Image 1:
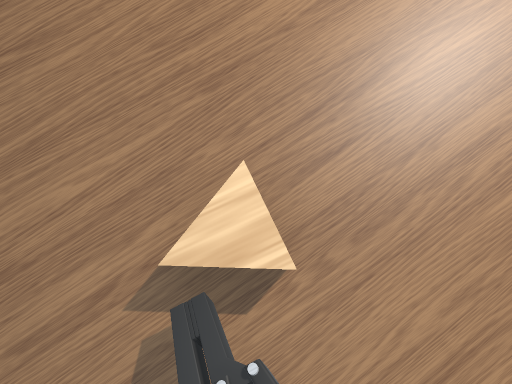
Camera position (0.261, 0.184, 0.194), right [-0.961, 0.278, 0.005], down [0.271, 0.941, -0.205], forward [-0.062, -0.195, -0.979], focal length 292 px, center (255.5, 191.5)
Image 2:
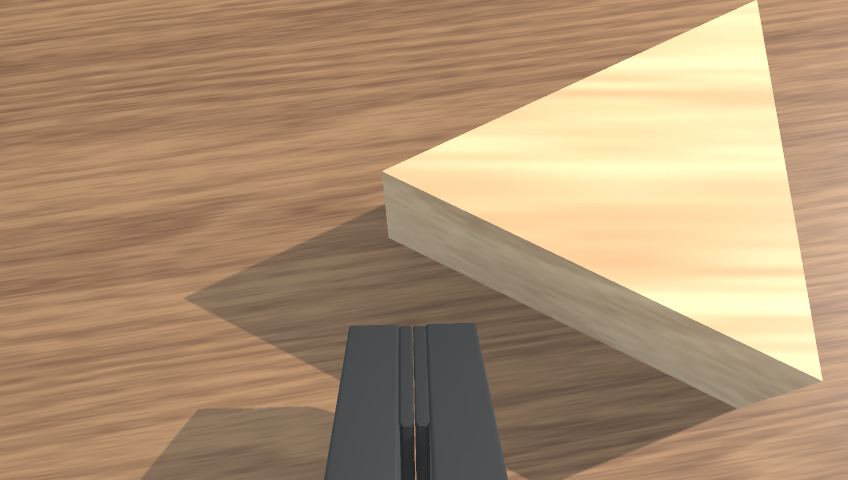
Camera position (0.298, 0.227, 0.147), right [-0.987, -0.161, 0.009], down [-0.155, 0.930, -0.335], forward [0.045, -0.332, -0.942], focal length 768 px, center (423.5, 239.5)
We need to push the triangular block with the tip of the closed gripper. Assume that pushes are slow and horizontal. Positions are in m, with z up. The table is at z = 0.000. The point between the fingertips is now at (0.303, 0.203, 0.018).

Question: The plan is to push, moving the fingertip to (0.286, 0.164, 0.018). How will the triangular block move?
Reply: It slides, and turns clockwise by about 30° (seen from above).
